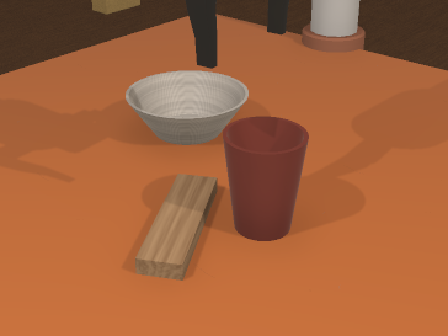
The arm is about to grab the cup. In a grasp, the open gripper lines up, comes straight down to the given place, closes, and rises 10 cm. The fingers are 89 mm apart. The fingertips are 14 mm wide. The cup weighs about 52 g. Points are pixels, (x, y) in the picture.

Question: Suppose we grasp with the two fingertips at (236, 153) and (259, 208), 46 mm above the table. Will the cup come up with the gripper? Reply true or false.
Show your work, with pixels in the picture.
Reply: Way in: clear.
The fingers overlap it by 40 mm from their tips.
Width at the pads: 60 mm
Once gripped, the pads press on it about 10° from head-on.
Weight: about 52 g
Center of mass: (263, 183), 14 mm horizontally from the middle of where it's gripped
The pads can hold that.
Answer: true
